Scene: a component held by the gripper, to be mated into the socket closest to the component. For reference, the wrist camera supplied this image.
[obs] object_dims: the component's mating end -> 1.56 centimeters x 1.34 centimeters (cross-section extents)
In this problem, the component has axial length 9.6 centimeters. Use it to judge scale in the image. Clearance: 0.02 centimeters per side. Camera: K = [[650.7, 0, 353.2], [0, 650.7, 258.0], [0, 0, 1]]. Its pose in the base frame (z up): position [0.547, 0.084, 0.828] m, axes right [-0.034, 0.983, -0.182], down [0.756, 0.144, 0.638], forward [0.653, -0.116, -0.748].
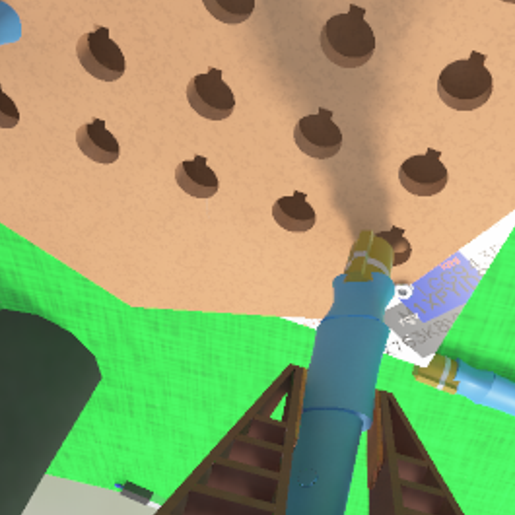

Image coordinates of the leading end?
[372, 252]
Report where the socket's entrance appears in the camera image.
[389, 249]
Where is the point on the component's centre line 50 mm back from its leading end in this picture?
[340, 380]
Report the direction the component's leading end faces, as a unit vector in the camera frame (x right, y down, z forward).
[0.18, -0.64, 0.75]
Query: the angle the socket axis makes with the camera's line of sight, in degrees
40°
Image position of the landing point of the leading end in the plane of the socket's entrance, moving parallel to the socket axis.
[374, 243]
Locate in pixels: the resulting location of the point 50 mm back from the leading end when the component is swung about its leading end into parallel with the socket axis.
[340, 380]
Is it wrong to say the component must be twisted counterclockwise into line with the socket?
Yes
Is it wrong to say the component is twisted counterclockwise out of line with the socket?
No
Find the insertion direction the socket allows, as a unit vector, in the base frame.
[0.00, 0.00, -1.00]
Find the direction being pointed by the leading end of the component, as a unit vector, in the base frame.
[0.00, 0.00, -1.00]
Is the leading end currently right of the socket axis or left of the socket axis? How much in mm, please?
Left, 5 mm
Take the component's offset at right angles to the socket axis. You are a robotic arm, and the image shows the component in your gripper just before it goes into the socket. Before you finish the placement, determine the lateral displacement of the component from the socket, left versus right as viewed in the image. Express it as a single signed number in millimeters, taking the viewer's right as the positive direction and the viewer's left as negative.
-5 mm
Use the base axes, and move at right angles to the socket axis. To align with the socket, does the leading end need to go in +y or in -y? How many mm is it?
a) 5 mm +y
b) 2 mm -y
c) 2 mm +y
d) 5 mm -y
a
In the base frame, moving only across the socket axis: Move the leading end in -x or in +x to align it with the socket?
+x
